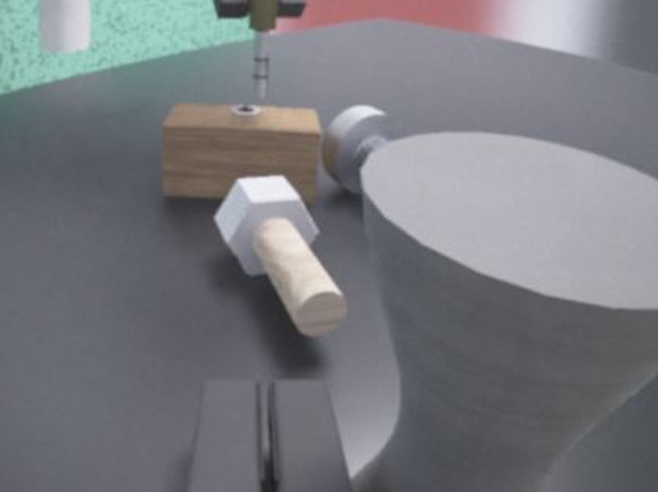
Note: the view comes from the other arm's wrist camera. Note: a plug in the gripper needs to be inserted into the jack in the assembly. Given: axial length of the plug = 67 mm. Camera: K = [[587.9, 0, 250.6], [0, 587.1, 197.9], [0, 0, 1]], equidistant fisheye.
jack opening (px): [246, 109]
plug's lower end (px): [259, 97]
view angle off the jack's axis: 74°
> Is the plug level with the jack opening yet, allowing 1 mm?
no
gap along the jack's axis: 7.5 mm
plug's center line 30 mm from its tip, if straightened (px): [262, 28]
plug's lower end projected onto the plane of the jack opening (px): [259, 113]
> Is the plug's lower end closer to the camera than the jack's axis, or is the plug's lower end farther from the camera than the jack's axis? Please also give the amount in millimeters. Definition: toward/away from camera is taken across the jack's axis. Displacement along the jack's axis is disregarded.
Hard to tell from this view: probably between 14.0 mm closer and 2.0 mm closer. I'd look again from closer, or from another side.
